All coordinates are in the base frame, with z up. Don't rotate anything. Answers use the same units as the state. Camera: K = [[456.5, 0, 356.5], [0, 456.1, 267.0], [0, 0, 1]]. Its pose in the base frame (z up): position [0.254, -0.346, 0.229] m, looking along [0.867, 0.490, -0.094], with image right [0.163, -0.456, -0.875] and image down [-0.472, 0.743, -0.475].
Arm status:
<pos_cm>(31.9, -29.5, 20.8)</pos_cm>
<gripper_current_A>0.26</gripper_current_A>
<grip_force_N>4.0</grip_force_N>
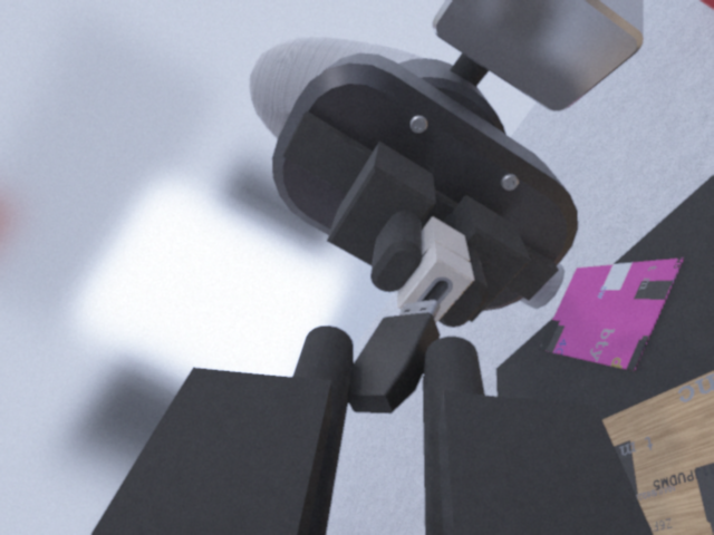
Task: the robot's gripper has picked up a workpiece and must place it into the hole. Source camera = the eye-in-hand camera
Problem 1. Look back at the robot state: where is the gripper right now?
(31.9, -29.5, 20.8)
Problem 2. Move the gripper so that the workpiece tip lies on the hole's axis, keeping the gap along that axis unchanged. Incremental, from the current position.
(0.0, 0.1, -0.4)
